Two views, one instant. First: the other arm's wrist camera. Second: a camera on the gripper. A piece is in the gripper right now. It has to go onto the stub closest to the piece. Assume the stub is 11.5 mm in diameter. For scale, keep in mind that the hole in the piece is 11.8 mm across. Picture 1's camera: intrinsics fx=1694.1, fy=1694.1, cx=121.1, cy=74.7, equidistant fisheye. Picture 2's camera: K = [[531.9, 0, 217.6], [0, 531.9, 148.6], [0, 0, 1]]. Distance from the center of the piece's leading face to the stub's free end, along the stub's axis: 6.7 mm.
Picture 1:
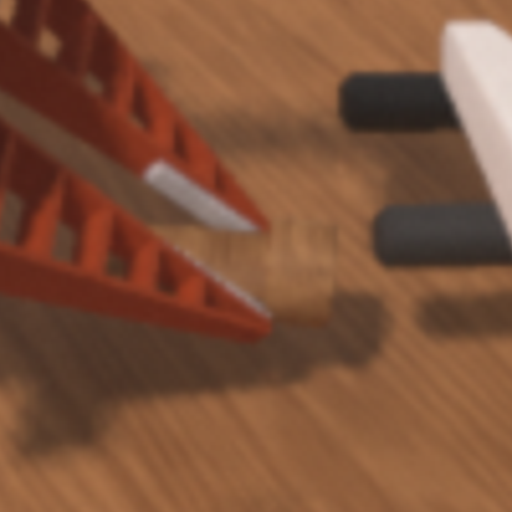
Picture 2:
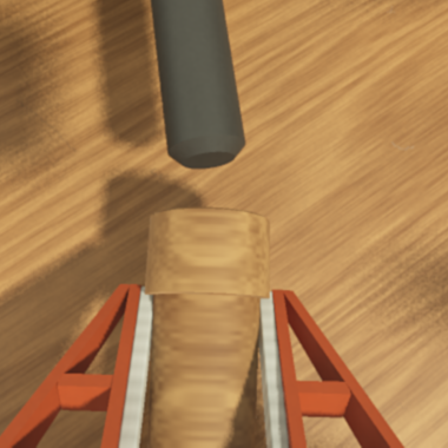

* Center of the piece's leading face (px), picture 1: (331, 275)
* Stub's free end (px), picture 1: (376, 237)
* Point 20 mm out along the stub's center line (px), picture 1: (263, 239)
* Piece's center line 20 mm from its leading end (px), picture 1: (219, 264)
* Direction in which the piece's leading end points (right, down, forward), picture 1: [0.99, 0.10, -0.05]
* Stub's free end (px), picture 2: (208, 160)
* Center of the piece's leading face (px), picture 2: (209, 219)
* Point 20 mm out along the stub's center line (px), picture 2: (227, 303)
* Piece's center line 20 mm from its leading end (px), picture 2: (204, 355)
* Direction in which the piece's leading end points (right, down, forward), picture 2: [0.03, -0.95, 0.32]
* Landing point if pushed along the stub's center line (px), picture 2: (204, 178)
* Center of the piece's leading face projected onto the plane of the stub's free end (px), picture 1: (368, 274)

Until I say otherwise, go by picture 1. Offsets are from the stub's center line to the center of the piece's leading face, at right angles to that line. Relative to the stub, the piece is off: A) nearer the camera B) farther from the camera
B

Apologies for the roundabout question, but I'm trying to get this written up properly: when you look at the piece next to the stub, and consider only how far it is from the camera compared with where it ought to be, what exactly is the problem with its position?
It's too far from the camera

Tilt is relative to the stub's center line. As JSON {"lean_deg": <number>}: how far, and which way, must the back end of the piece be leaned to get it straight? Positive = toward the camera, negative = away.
{"lean_deg": 7.1}

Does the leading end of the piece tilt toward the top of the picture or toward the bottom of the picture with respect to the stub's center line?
Down

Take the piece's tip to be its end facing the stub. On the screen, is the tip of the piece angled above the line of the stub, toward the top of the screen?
No
